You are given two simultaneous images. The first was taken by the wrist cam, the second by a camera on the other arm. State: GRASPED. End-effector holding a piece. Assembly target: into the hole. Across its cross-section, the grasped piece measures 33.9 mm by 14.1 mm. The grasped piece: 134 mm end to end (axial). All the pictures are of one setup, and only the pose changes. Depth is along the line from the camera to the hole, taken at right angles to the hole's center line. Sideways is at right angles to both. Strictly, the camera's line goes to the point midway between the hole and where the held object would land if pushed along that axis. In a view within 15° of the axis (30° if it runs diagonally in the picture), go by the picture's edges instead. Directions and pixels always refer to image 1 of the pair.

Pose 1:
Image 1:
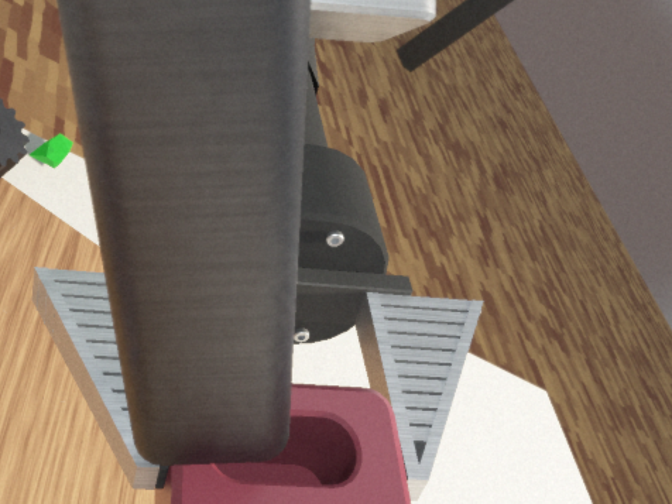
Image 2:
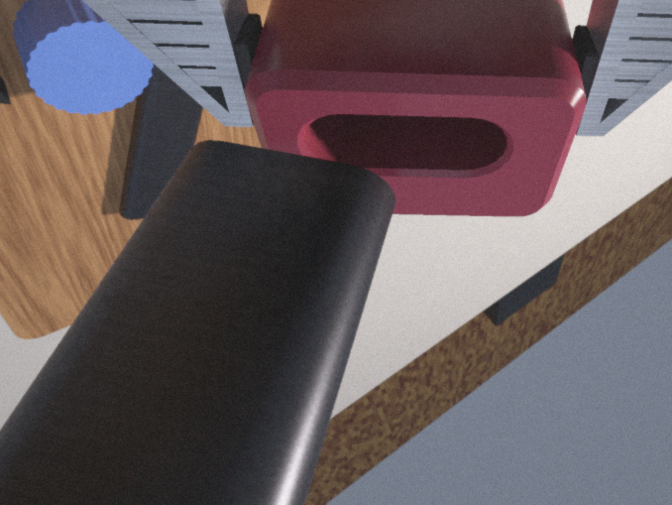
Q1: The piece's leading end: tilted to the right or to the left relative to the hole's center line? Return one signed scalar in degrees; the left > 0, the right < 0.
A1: -12

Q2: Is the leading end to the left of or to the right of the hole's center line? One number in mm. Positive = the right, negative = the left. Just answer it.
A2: -15.6

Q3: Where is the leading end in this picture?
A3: (211, 429)

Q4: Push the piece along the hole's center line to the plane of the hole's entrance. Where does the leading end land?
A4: (205, 443)

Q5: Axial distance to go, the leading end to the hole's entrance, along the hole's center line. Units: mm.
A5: 7.2 mm

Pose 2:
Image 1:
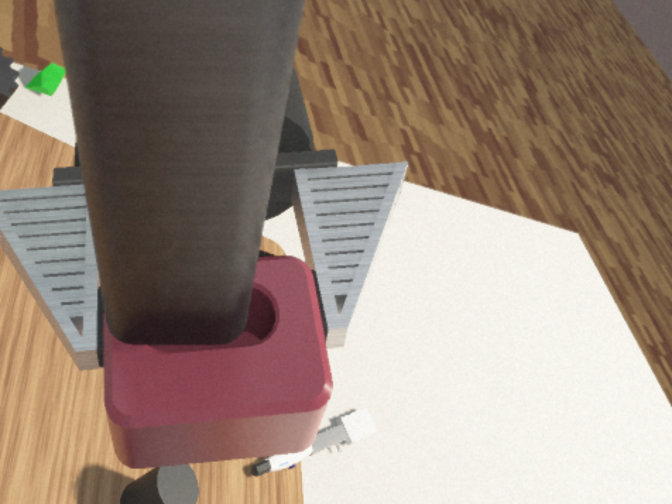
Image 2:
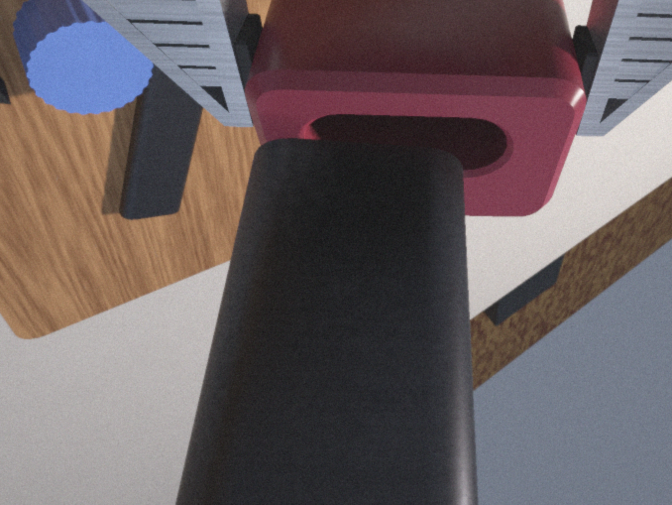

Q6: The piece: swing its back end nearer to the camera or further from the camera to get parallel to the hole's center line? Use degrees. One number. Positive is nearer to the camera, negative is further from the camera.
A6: -2

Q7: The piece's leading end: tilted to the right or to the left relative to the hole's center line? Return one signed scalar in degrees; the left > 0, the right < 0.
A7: +1

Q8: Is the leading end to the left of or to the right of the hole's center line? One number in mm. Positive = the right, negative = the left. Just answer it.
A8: -7.3

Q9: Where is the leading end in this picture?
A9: (176, 314)

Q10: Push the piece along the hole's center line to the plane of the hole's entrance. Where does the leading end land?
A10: (176, 321)

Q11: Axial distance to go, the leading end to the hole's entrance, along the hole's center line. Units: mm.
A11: 3.8 mm

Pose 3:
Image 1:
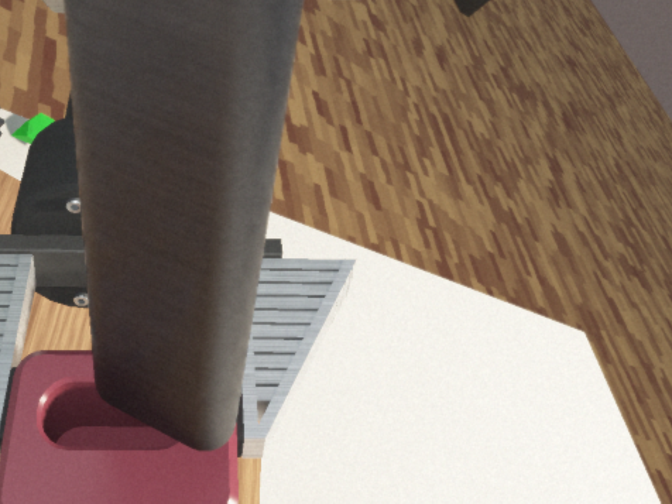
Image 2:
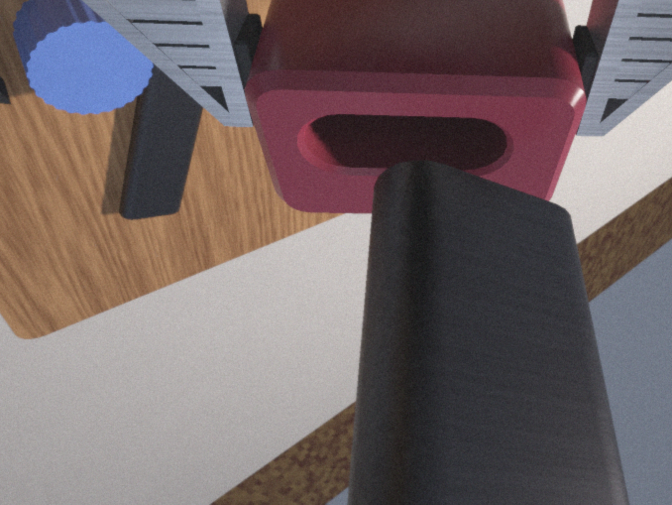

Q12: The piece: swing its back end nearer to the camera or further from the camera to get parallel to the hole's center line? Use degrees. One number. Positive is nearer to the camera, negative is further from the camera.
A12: +3

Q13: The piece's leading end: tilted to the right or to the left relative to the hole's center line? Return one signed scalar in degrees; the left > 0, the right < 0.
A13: 0

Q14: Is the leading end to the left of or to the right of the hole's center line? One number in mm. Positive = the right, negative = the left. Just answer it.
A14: +11.3

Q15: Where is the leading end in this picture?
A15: (164, 396)

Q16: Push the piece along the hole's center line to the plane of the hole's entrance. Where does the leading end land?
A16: (163, 416)

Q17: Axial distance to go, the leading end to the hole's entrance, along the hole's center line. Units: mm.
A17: 11.1 mm

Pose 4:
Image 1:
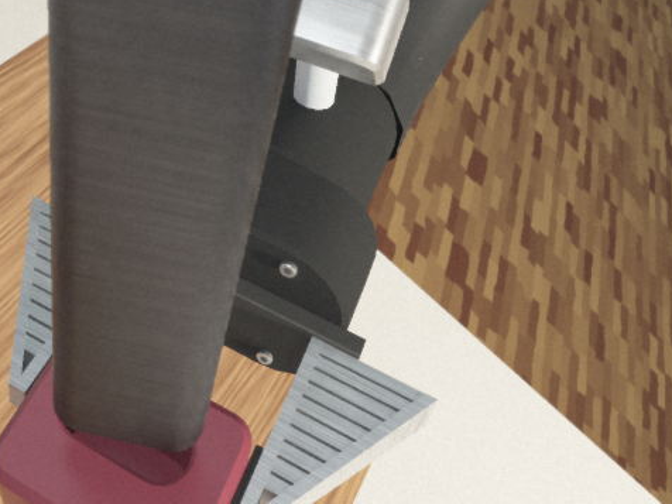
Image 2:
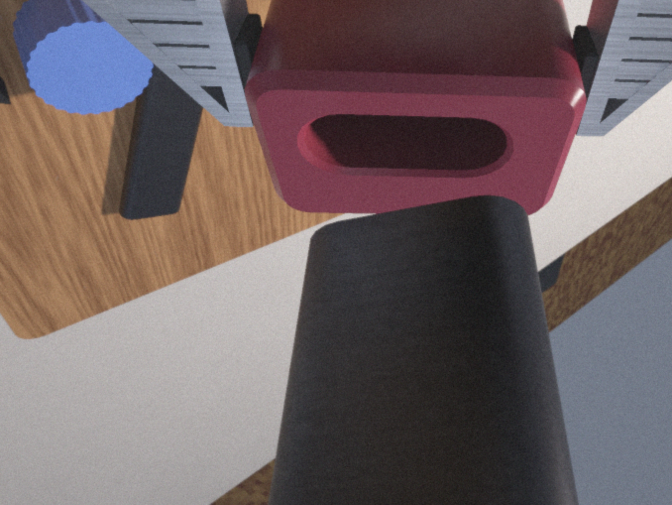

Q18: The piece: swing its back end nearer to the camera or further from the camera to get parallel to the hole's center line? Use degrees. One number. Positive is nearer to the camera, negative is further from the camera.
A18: +4

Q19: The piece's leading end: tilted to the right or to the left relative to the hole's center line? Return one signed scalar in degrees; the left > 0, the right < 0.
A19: +4

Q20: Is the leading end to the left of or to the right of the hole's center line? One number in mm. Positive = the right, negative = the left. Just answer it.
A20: +1.0

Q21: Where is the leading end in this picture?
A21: (129, 408)

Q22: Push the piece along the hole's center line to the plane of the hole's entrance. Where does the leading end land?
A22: (130, 435)

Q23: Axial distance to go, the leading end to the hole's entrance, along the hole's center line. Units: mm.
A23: 15.9 mm

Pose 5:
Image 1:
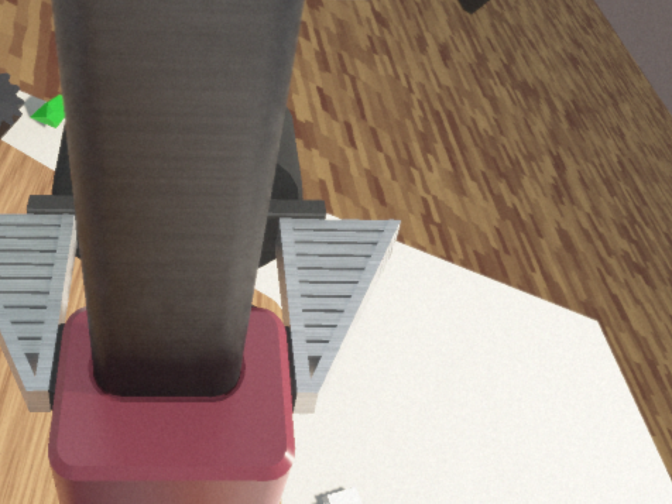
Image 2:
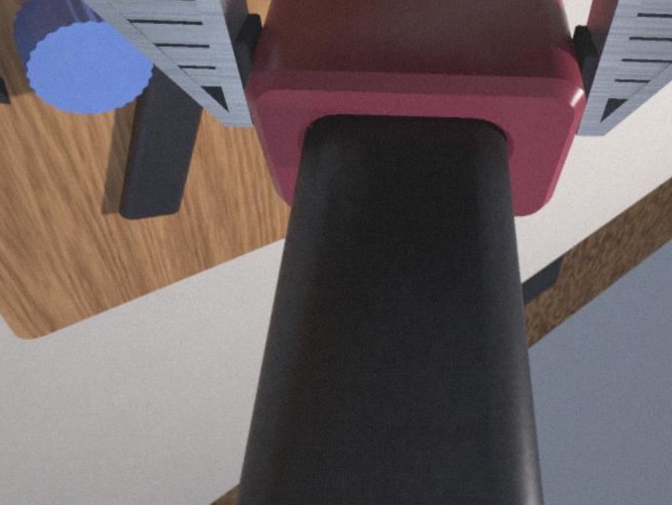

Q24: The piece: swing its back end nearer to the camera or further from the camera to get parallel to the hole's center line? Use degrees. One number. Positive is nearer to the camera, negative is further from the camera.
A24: 0

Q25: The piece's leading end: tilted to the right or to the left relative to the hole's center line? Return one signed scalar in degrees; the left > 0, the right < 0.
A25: 0

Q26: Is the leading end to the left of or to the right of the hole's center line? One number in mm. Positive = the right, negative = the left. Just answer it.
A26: 0.0

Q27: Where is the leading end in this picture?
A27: (167, 364)

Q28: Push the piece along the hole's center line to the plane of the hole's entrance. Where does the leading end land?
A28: (167, 365)

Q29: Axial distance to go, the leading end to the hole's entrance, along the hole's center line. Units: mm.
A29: 0.2 mm

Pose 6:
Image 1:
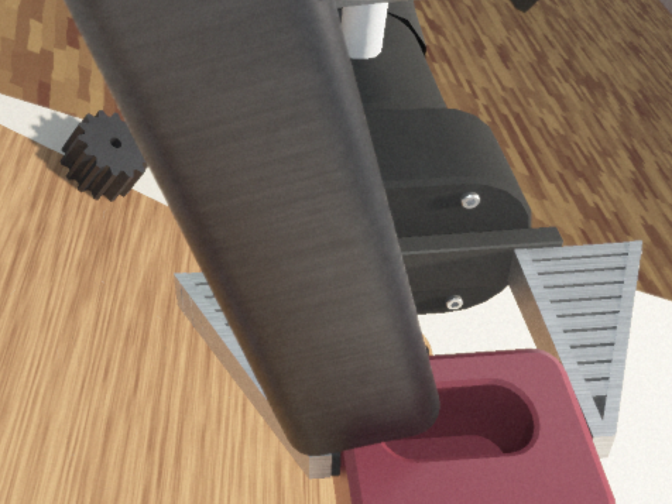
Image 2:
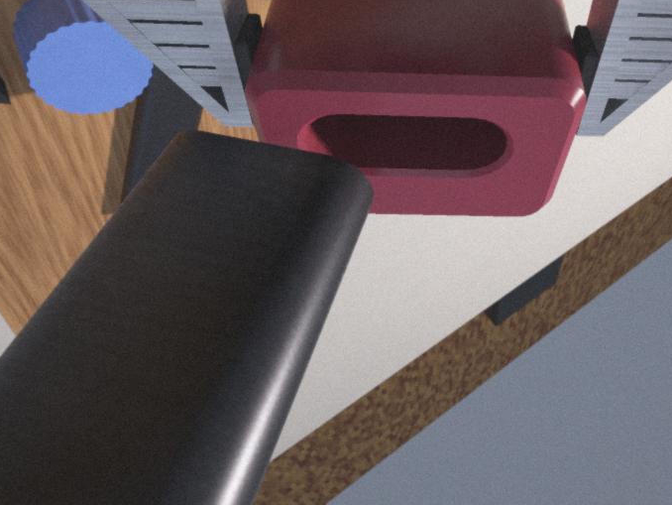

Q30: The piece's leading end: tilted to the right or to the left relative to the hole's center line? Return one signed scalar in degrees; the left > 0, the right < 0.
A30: -14

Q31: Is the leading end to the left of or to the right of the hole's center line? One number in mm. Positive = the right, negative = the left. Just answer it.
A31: -19.1

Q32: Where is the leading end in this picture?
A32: (360, 411)

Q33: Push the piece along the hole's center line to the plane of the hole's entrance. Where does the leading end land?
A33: (358, 423)

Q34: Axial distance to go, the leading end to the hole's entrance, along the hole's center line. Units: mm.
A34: 6.1 mm
